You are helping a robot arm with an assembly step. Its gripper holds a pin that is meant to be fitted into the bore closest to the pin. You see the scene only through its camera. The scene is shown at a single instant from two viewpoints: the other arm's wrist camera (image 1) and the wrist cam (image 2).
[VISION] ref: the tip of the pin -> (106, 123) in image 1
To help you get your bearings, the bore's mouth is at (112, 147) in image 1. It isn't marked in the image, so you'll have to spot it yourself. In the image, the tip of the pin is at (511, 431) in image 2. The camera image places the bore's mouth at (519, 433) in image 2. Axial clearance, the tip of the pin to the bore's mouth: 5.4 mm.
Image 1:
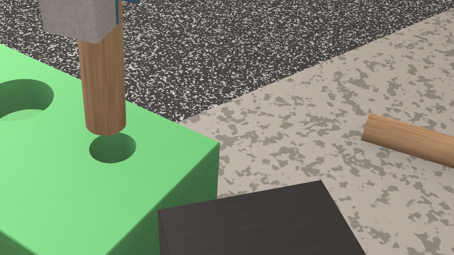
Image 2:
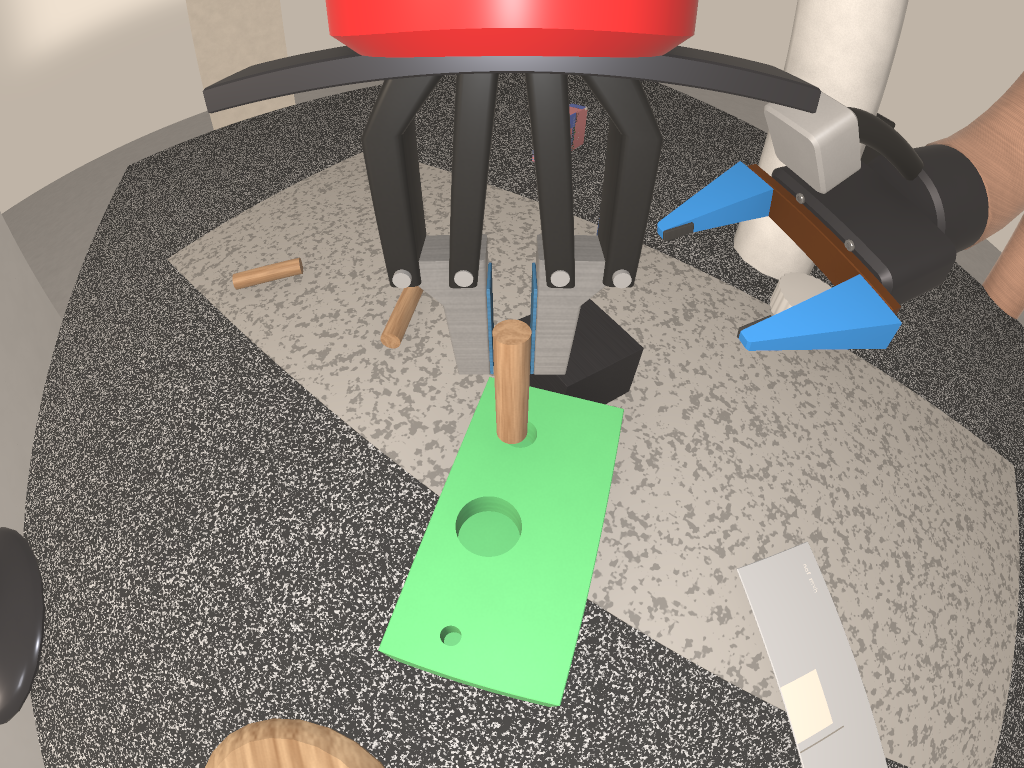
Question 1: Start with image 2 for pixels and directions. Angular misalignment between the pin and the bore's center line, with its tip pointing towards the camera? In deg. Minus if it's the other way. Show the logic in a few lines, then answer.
If it were straight, the pin would be seen about 34° from end-on
It's seen about 36° from end-on
Its tail end leans 36 - 34 = 2° further from the camera, so its tip points nearer to the camera
Final answer: 2
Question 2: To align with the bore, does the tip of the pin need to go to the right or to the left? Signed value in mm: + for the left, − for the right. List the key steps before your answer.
Tip at (511, 431), bore at (519, 433)
Gap along the axis ≈ 5.4 mm
Pushed straight in, it lands at (511, 439)
Its miss has a component of 7.9 px to the left
Scale that way ≈ 2.72 px/mm
Offset = 7.9 / 2.72 = 2.9 mm
Final answer: -2.9
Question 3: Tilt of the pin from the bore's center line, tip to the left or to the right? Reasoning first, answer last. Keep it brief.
Tip at (511, 431)
30 mm back along its center line: (511, 373)
If it were straight, that would be at (515, 376)
The difference has a component of 3.5 px to the left
At about 3.26 px/mm, that's 3.5 / 3.26 = 1.1 mm
Its tail end leans asin(1.1 / 30) = 2° that way, so its tip points to the right
Final answer: right
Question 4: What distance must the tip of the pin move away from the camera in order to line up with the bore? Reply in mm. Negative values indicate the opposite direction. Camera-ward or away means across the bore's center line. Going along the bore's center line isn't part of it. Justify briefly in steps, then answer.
Image 2: tip at (511, 431), bore at (519, 433)
Image 1: tip at (106, 123), bore at (112, 147)
Let g be the gap along the axis, d the offset away from image 2's camera, and s the offset to the right in image 2
s ≈ -2.9 mm
In image 2 it looks 0.3 mm out along the axis: 0.56 g + 0.83 d + 0.01 s = 0.3
In image 1 it looks 6.9 mm out along the axis: 0.75 g - 0.37 d - 0.55 s = 6.9
Solving: g = 5.5 mm, d = -3.3 mm
Final answer: 3.3
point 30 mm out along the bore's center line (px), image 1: (101, 54)
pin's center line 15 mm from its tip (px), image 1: (103, 77)
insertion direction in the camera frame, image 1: [-0.05, 0.77, 0.63]
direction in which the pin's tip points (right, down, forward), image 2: [0.00, 0.67, 0.74]
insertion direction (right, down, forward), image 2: [-0.03, 0.64, 0.77]
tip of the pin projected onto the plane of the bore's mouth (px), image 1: (107, 138)
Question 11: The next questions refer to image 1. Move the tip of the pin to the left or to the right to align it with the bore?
right
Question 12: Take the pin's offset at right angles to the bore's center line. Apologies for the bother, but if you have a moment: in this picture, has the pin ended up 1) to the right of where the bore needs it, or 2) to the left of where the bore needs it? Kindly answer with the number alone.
2
